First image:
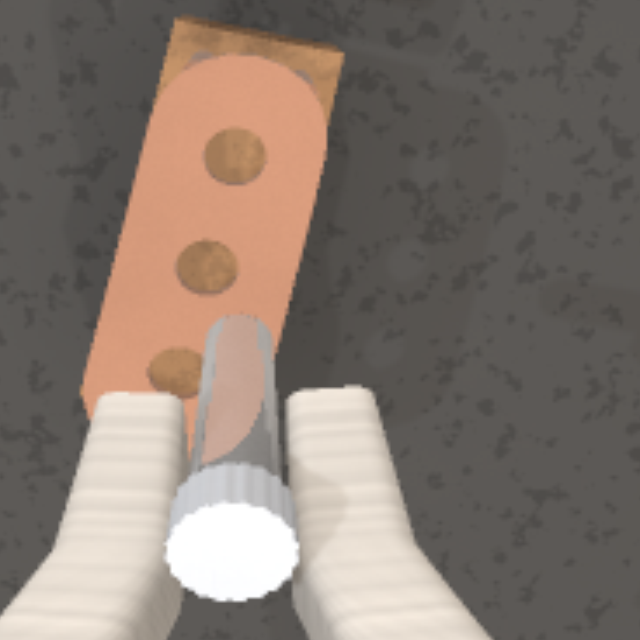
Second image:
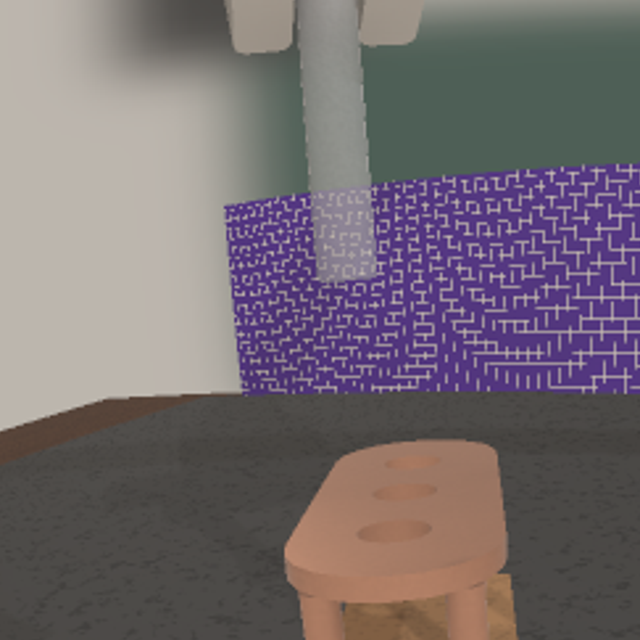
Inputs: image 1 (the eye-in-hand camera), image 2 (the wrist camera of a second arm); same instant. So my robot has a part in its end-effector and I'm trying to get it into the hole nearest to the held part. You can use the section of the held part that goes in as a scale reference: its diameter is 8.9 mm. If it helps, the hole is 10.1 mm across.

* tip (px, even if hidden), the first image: (239, 340)
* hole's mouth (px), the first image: (207, 268)
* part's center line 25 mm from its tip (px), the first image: (237, 401)
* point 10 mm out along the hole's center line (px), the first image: (204, 283)
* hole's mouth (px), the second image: (404, 491)
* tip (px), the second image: (347, 280)
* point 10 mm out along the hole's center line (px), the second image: (399, 427)
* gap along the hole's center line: 33 mm
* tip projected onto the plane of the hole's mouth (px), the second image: (366, 492)
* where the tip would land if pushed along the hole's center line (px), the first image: (242, 282)
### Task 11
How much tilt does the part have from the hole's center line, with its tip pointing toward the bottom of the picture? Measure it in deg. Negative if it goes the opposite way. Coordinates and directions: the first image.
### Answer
0
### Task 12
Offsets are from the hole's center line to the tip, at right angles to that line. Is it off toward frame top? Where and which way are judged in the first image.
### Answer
No
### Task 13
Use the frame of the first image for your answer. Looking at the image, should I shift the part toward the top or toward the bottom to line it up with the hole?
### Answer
Shift it toward the top of the image.
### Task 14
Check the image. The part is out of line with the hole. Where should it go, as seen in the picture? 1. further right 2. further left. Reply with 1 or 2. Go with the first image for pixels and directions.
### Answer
2
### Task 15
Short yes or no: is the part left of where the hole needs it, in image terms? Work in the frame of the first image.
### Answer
No
